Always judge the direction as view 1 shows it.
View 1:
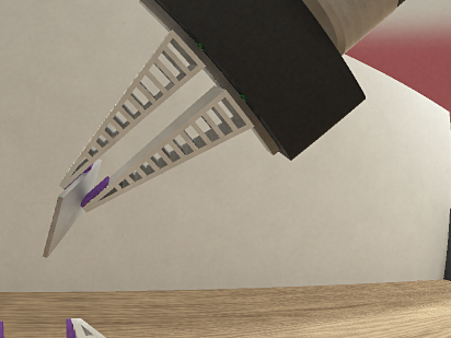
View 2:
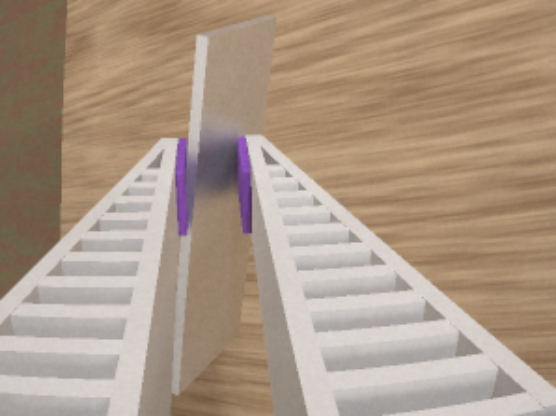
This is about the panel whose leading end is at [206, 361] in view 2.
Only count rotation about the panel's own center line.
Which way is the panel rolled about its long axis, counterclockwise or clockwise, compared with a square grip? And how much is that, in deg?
counterclockwise, 30.5 degrees
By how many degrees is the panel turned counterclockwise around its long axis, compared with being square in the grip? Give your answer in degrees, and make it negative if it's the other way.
30.5
